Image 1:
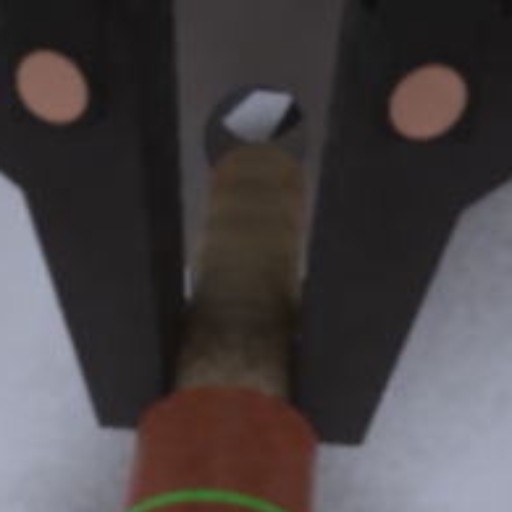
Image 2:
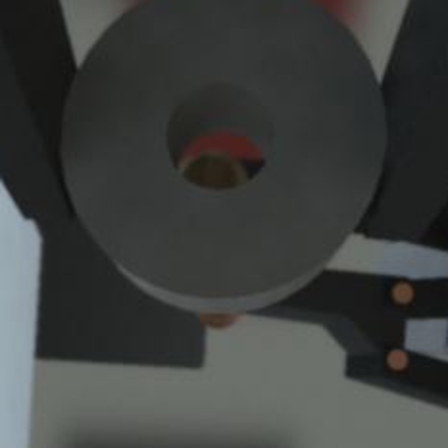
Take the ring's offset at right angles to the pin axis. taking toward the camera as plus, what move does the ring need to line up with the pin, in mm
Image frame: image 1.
-2.4 mm

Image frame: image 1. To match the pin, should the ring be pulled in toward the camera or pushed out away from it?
Pushed out

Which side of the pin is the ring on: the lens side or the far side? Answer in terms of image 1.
the lens side

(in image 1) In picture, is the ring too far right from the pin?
No

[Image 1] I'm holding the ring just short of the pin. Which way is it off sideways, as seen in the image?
Left.

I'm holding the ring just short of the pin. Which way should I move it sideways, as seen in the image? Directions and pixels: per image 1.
Right.
